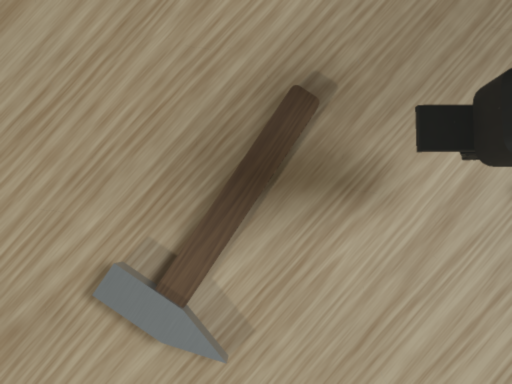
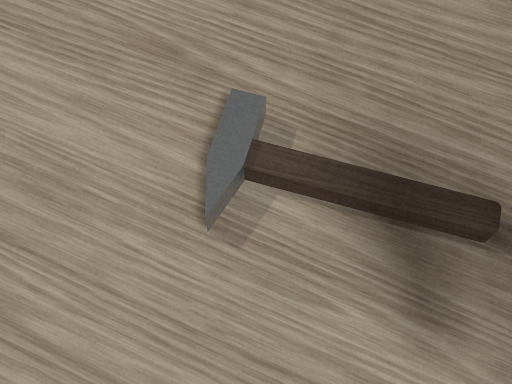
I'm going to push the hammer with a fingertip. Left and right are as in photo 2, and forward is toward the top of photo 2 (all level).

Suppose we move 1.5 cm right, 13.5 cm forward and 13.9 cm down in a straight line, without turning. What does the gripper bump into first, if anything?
The hammer
